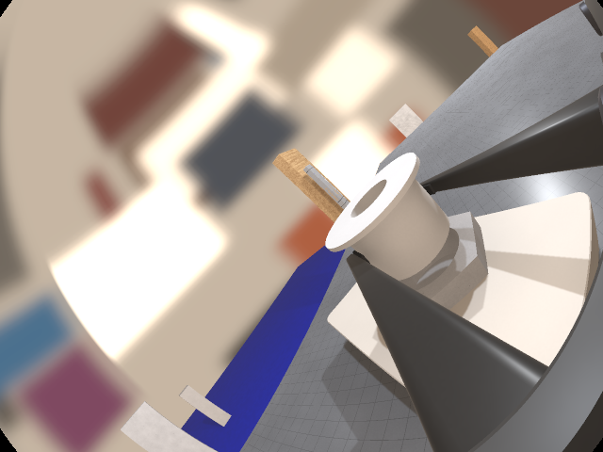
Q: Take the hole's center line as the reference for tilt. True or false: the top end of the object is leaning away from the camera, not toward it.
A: False
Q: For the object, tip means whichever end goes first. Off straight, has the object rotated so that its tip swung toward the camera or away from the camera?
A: Away from the camera
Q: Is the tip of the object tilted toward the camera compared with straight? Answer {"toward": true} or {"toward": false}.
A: {"toward": false}
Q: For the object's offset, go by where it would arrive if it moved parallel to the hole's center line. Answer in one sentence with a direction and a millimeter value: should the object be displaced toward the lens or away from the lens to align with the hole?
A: It should be displaced 2.3 mm away from the lens.
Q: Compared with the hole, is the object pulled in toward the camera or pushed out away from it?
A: Pulled in
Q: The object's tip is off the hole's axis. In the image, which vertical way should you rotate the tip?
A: Down
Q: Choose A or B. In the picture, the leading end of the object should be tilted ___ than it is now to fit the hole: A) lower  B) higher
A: A
